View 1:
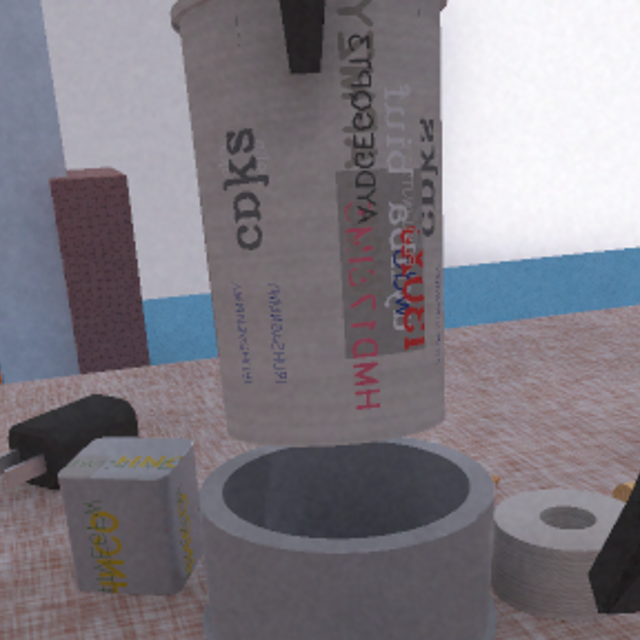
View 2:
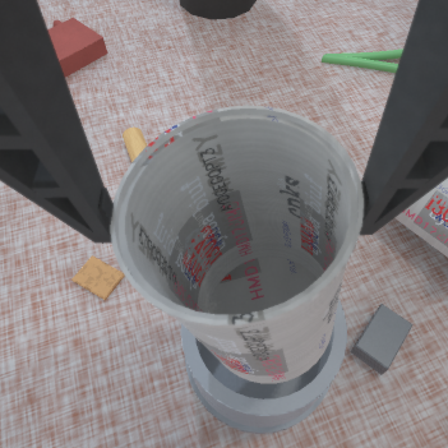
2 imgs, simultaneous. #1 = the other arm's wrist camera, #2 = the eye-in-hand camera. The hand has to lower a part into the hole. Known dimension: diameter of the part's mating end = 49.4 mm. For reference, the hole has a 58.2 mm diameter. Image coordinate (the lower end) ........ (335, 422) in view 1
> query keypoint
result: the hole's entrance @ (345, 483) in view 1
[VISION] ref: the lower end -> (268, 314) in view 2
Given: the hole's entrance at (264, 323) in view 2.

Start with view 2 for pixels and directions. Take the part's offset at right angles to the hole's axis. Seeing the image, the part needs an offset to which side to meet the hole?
The left

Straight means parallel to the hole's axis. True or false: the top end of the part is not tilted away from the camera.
True

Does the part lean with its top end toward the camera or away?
toward

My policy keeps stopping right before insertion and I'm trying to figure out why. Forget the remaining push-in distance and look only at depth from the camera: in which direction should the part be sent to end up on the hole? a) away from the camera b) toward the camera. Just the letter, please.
a

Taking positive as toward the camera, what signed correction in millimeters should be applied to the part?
-1.6 mm

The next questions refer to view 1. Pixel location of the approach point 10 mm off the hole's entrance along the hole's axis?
(344, 444)

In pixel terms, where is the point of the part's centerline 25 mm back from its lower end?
(328, 310)

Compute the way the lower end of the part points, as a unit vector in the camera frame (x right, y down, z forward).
[0.07, 0.95, 0.30]

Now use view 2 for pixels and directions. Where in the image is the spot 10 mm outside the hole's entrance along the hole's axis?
(265, 314)

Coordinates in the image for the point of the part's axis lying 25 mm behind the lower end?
(261, 292)

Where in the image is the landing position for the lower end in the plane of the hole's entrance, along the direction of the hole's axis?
(266, 327)

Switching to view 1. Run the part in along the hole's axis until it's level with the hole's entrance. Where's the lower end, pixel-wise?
(337, 485)

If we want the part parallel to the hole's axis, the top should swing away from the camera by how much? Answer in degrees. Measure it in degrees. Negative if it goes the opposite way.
-9

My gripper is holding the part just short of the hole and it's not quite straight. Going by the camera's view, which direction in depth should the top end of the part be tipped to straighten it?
Toward the camera
